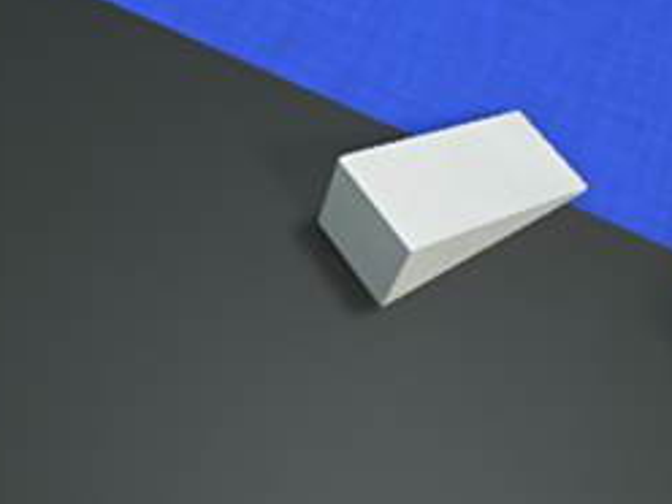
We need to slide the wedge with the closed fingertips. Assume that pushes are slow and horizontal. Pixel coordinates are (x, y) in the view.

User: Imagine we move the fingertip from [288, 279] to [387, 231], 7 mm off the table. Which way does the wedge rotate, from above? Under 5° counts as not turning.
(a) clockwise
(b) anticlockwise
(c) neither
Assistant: c
